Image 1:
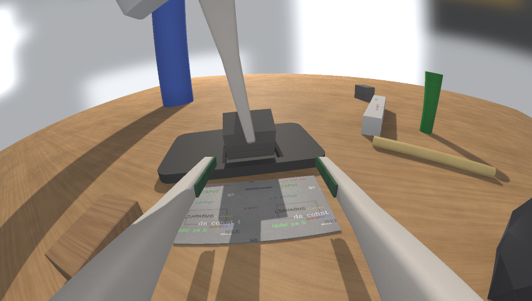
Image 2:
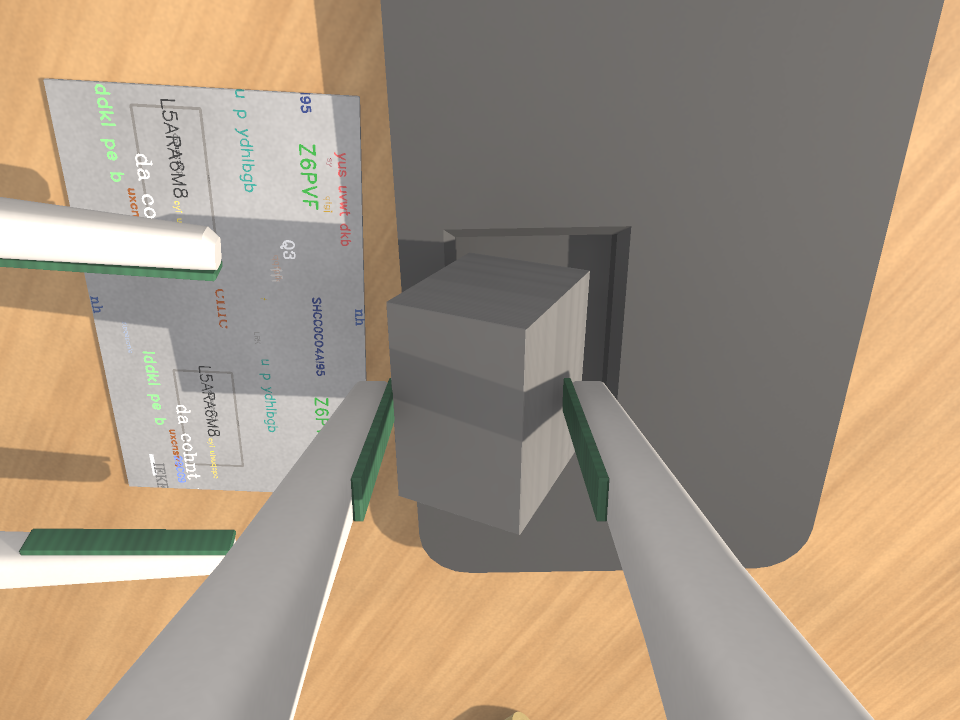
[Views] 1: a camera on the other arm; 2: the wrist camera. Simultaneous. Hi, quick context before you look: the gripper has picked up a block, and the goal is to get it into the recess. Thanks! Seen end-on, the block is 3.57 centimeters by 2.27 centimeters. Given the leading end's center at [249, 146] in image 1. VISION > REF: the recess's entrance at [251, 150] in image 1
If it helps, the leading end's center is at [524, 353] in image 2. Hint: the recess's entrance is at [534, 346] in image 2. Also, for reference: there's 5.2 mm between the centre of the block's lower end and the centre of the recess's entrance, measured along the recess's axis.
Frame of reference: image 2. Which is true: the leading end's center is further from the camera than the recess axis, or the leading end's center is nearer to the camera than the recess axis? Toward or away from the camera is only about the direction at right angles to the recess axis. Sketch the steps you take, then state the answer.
Image 2: leading end at [524, 353], recess at [534, 346]
Image 1: leading end at [249, 146], recess at [251, 150]
Let g be the gap along the axis, d the offset away from image 2's camera, and s the offset to the right in image 2
s ≈ -2.1 mm
In image 2 it looks 1.0 mm out along the axis: 0.43 g + 0.9 d + 0.02 s = 1.0
In image 1 it looks 3.7 mm out along the axis: 0.91 g + 0.09 d + 0.42 s = 3.7
Solving: g = 5.2 mm, d = -1.3 mm
Answer: Nearer

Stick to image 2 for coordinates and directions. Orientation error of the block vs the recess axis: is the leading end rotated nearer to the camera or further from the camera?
Further

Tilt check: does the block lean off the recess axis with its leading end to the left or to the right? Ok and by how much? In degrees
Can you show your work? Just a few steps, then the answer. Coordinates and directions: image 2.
Leading end at [524, 353]
20 mm back along its center line: [476, 401]
If it were straight, that would be at [532, 407]
The difference has a component of 54.5 px to the left
At about 6.21 px/mm, that's 54.5 / 6.21 = 8.8 mm
Its rear end leans asin(8.8 / 20) = 26° that way, so its leading end points to the right
Answer: Right, 26 degrees

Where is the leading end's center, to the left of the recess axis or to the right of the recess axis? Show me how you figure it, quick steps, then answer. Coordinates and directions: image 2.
Leading end at [524, 353], recess at [534, 346]
Gap along the axis ≈ 5.2 mm
Pushed straight in, it lands at [523, 341]
Its miss has a component of 11.0 px to the left
Scale that way ≈ 5.21 px/mm
Offset = 11.0 / 5.21 = 2.1 mm
Answer: Left

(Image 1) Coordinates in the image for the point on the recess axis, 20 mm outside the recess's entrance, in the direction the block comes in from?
[249, 127]

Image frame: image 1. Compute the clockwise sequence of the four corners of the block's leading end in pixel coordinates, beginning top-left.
[227, 137], [269, 133], [274, 155], [227, 159]

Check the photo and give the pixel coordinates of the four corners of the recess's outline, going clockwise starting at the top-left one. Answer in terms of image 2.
[454, 240], [619, 237], [604, 437], [461, 440]

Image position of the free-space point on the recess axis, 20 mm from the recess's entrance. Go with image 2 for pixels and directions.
[543, 396]

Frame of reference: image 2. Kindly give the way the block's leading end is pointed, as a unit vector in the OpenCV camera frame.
[0.44, -0.40, 0.80]

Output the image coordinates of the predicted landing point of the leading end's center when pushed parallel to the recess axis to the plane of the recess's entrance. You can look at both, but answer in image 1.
[250, 152]
